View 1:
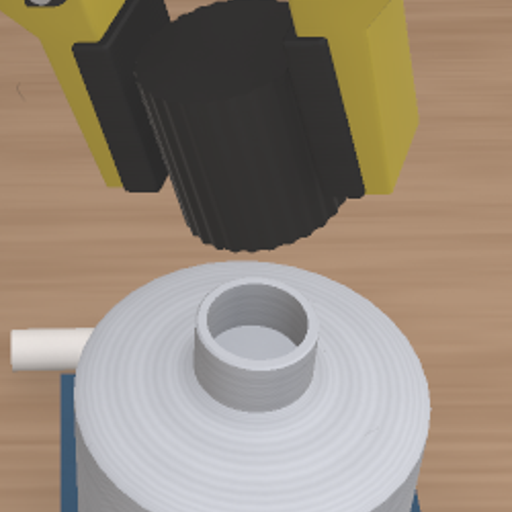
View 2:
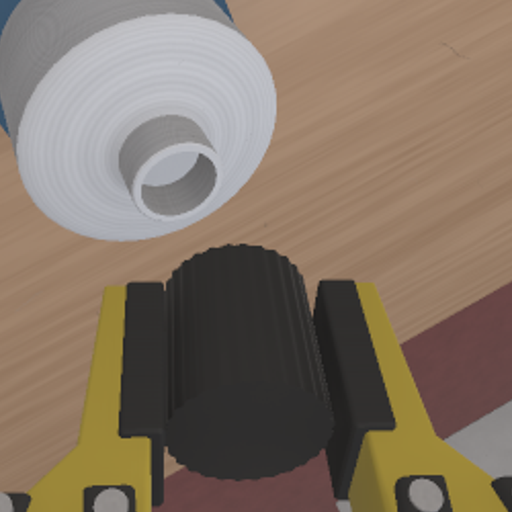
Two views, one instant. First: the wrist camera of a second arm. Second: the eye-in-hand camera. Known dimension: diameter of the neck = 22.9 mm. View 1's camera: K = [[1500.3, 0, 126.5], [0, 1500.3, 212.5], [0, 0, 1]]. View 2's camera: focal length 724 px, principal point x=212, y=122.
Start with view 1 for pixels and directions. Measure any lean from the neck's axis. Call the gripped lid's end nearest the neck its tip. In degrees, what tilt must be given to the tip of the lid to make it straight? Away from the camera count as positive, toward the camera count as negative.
+4°
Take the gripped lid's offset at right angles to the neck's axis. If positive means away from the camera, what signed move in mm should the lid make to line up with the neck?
+2 mm
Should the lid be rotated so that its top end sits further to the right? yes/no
yes
